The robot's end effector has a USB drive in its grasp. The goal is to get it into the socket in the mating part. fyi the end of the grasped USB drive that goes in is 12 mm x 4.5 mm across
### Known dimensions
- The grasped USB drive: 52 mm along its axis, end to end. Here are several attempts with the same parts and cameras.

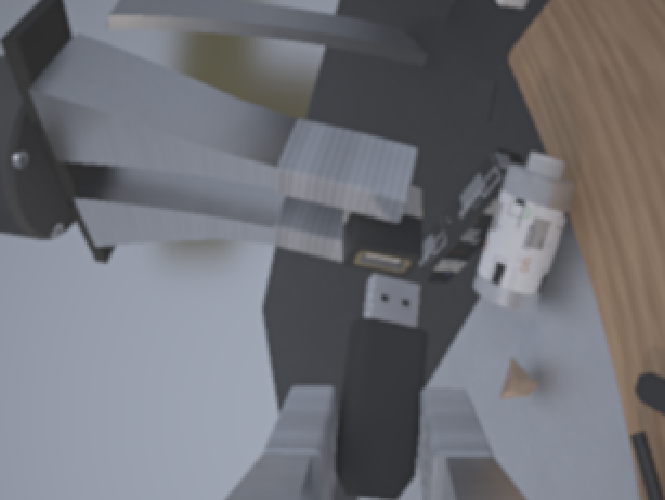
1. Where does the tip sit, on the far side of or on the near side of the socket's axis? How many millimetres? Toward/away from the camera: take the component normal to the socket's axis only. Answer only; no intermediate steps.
near side, 8 mm

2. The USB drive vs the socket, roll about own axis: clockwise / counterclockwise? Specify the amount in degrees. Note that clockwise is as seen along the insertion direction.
clockwise, 1 deg

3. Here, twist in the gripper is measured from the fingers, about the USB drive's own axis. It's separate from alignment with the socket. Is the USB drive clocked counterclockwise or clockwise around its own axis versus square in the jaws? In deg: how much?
clockwise, 20 deg

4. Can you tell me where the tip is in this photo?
(394, 282)

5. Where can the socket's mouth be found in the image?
(382, 261)

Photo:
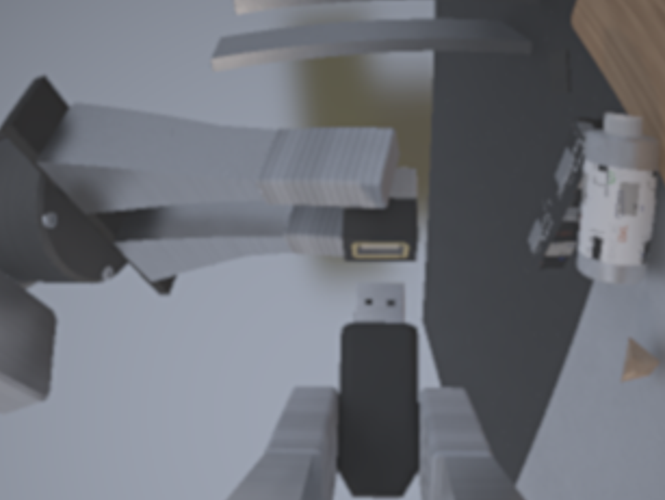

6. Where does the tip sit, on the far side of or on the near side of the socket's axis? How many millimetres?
0 mm

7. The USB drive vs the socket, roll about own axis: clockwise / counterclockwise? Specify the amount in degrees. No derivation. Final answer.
0 deg

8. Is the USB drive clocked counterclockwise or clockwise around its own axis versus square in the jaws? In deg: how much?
0 deg

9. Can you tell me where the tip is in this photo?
(379, 286)

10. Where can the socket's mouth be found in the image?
(380, 250)

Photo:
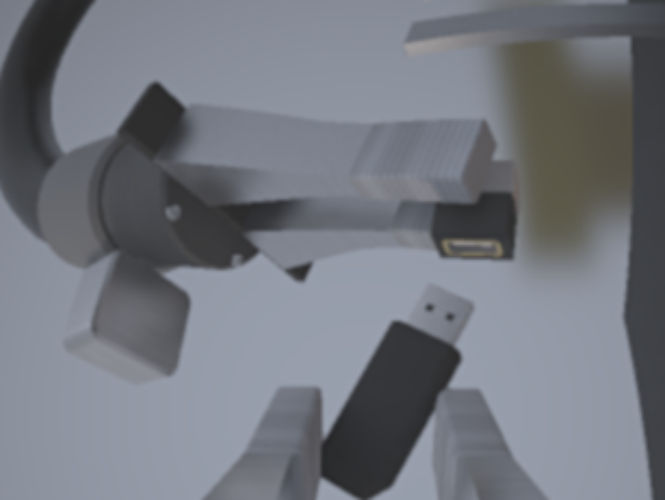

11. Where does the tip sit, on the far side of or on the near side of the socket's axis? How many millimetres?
far side, 1 mm

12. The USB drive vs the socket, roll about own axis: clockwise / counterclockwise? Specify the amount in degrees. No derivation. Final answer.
clockwise, 8 deg

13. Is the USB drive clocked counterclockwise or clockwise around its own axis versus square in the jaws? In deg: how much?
counterclockwise, 13 deg

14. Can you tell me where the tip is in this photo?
(451, 296)

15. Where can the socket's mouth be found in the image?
(472, 248)

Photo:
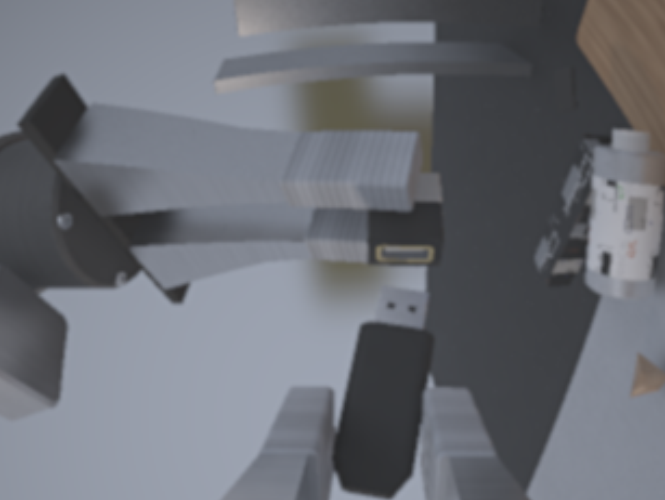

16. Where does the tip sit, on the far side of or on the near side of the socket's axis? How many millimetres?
far side, 4 mm

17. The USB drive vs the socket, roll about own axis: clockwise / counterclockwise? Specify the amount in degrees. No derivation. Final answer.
0 deg

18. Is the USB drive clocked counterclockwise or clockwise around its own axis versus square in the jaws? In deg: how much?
0 deg

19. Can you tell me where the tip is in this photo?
(404, 293)

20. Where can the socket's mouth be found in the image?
(404, 253)

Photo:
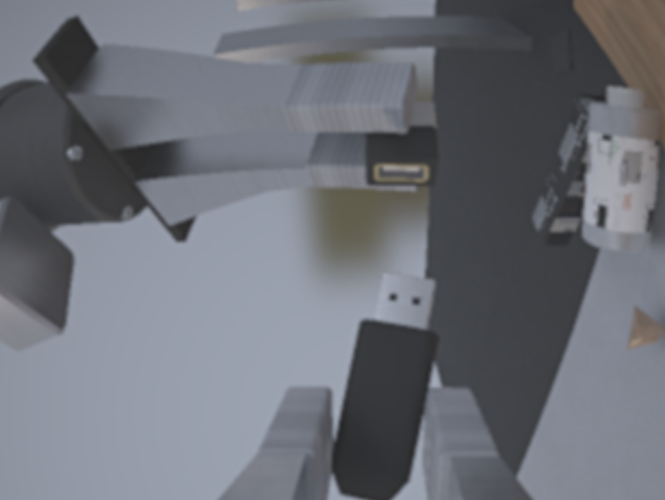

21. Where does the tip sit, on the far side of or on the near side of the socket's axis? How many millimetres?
near side, 3 mm

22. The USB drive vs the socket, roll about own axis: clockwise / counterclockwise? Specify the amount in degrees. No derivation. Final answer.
counterclockwise, 6 deg

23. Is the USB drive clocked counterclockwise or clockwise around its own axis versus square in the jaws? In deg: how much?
counterclockwise, 7 deg

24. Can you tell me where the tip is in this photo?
(410, 278)

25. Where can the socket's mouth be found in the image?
(401, 173)

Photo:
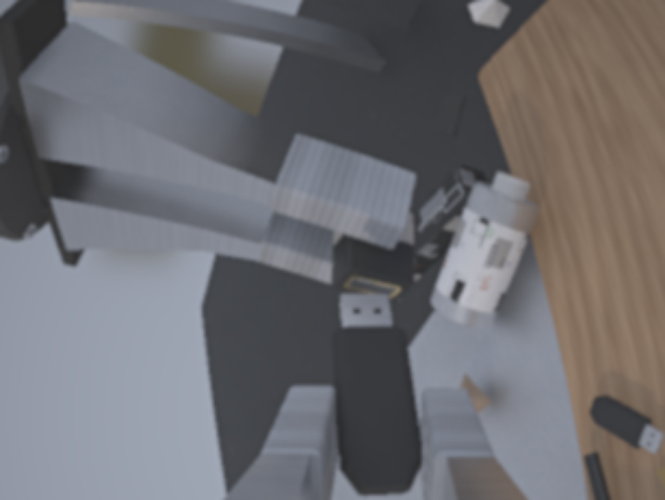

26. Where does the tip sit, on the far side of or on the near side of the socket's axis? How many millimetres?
0 mm

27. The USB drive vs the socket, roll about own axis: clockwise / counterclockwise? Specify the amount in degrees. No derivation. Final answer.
counterclockwise, 19 deg

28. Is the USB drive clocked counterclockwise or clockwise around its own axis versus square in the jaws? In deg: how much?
clockwise, 7 deg

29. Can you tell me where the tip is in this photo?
(364, 298)

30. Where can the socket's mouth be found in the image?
(372, 287)

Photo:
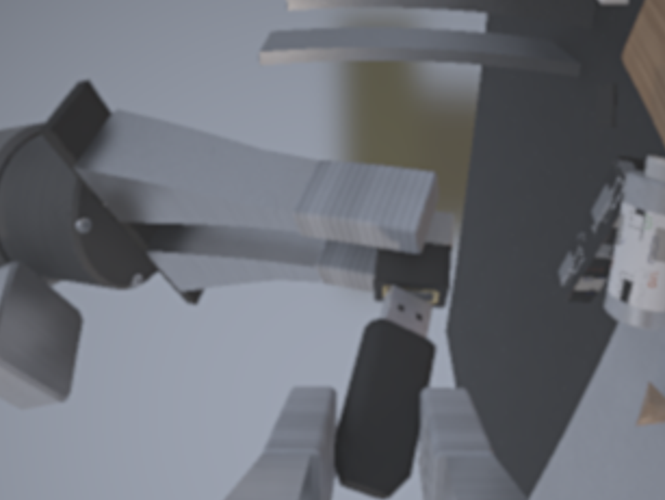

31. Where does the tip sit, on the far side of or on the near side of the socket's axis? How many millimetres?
0 mm

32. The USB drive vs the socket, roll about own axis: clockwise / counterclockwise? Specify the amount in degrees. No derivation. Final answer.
clockwise, 25 deg

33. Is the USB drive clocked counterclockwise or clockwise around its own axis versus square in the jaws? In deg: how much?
clockwise, 27 deg

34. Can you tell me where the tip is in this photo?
(409, 298)

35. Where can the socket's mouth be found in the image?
(410, 294)

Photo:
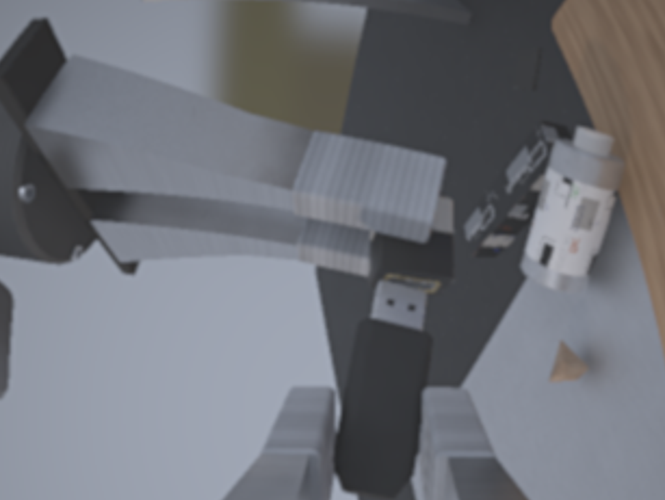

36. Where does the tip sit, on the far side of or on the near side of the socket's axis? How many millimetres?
far side, 1 mm

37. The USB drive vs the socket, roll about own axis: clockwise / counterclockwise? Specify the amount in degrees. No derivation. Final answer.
counterclockwise, 1 deg

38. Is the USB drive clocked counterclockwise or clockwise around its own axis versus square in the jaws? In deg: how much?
clockwise, 13 deg

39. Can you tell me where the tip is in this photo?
(401, 289)

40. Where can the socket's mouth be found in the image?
(410, 283)
